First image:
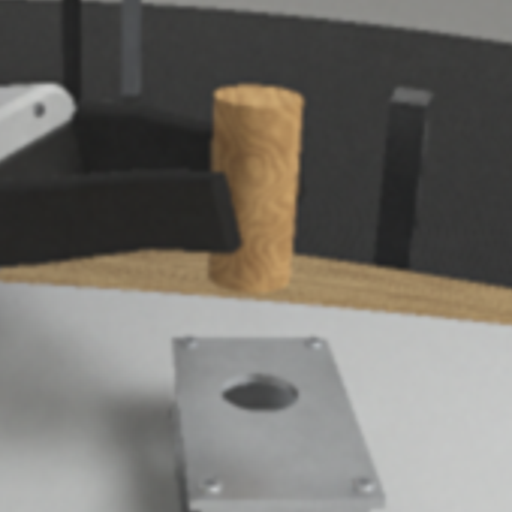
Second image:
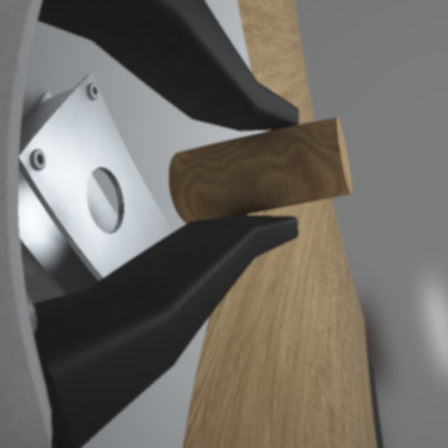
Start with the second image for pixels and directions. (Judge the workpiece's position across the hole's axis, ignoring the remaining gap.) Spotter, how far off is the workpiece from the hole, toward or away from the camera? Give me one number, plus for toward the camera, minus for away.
+5 mm

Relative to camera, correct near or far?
Far

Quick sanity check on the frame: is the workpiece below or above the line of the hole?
Below

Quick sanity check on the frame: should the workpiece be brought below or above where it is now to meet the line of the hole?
Above
